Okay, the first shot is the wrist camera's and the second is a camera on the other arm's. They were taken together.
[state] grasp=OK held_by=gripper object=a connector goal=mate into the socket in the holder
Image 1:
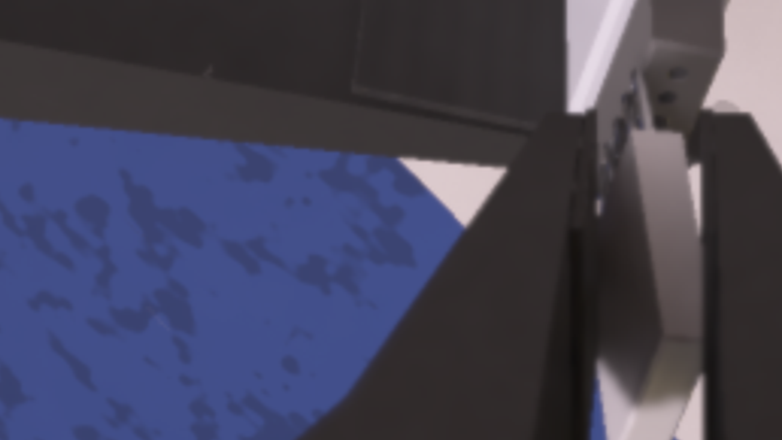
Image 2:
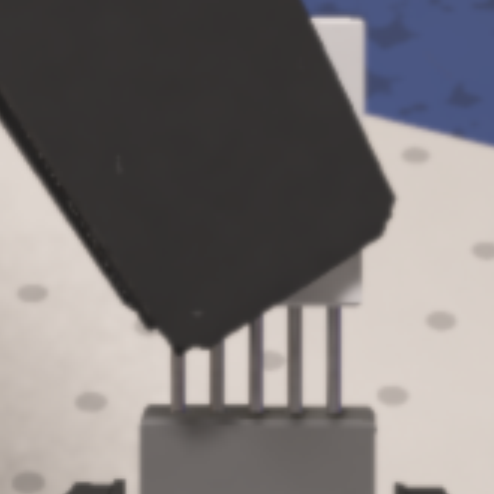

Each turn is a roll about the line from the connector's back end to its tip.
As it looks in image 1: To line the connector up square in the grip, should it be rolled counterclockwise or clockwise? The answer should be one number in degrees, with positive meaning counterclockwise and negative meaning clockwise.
+15.8
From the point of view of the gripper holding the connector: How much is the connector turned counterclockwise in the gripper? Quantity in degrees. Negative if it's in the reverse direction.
-15.8
